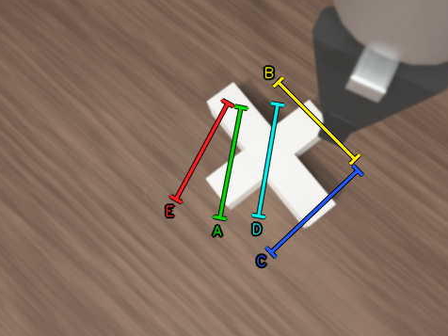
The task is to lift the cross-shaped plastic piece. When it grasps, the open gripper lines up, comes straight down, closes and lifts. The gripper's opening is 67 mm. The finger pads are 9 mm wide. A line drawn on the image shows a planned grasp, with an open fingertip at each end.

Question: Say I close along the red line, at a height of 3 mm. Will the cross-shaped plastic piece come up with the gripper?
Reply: No
